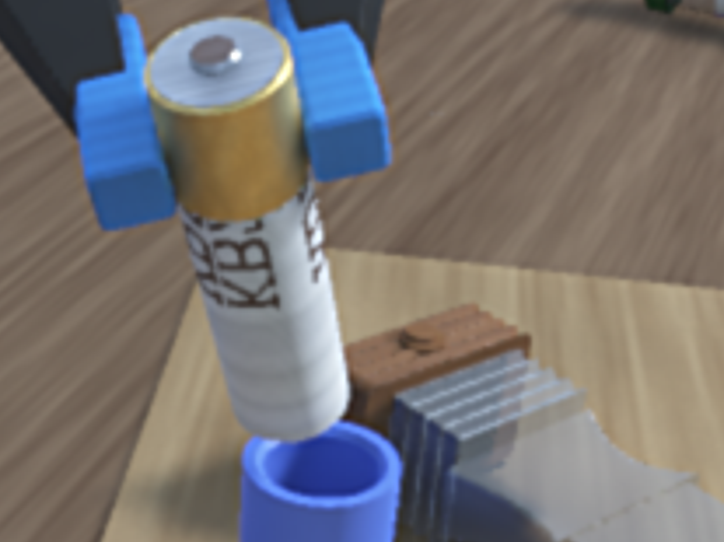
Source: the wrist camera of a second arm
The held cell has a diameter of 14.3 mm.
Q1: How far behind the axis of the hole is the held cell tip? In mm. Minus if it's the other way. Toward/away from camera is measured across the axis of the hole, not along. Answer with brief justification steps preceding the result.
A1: Lower end at (290, 398), hole at (322, 461)
Gap along the axis ≈ 7.8 mm
Pushed straight in, it lands at (287, 452)
Its miss has a component of 5.9 px away from the viewer
Scale that way ≈ 4.36 px/mm
Offset = 5.9 / 4.36 = 1.4 mm
=> 1.4

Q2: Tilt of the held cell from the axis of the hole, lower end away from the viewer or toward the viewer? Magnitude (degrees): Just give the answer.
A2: 20° away

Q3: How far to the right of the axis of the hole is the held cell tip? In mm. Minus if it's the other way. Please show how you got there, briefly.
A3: Lower end at (290, 398), hole at (322, 461)
Gap along the axis ≈ 7.8 mm
Pushed straight in, it lands at (287, 452)
Its miss has a component of 35.5 px to the left
Scale that way ≈ 8.02 px/mm
Offset = 35.5 / 8.02 = 4.4 mm
=> -4.4

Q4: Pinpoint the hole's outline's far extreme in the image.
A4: (323, 429)

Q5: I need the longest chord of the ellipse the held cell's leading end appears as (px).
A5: 117

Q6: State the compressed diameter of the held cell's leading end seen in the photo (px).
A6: 88

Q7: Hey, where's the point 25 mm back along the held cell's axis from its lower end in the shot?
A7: (257, 251)
